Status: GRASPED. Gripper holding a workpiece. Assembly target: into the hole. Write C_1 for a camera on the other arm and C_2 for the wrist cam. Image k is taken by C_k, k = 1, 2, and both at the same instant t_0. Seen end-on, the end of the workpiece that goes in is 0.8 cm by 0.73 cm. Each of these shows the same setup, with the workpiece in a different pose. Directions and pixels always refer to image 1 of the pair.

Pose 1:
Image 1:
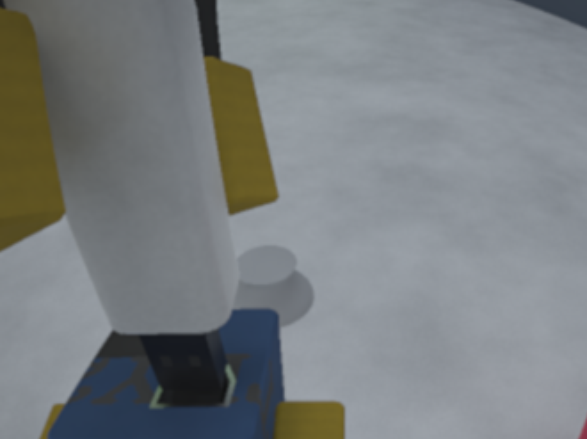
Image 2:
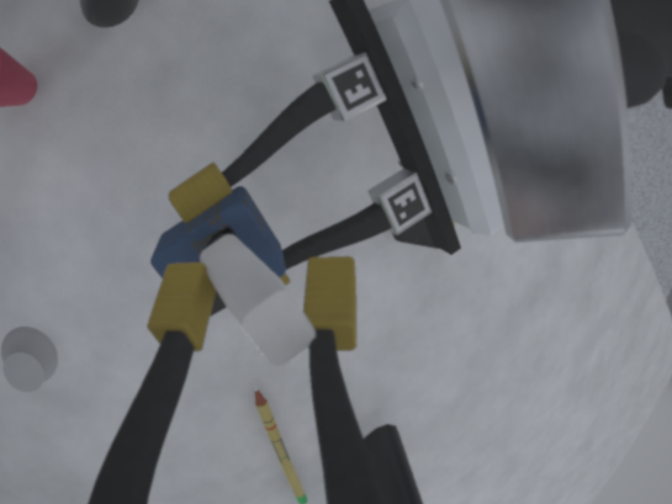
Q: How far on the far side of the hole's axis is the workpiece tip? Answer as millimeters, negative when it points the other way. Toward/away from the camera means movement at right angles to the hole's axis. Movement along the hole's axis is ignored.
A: 2.1
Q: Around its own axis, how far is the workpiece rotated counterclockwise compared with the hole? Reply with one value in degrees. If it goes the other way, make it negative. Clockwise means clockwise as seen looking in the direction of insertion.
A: -2
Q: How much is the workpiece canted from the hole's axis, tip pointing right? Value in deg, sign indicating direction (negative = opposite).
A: 6
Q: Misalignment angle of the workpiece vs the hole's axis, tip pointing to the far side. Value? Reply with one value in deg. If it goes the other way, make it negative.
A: 17

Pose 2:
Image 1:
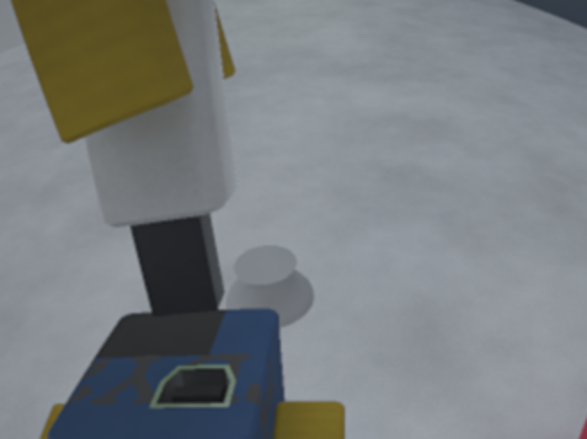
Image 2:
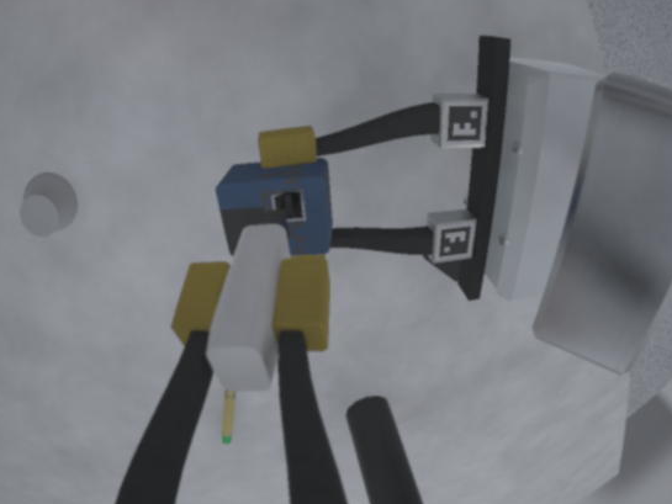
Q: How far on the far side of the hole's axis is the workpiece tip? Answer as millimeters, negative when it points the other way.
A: 2.0
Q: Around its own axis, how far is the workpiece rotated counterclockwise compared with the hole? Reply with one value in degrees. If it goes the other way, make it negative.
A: 0
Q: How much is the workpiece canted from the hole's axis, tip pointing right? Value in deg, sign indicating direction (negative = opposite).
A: 4
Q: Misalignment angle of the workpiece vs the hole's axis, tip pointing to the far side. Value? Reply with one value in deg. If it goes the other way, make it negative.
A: 0
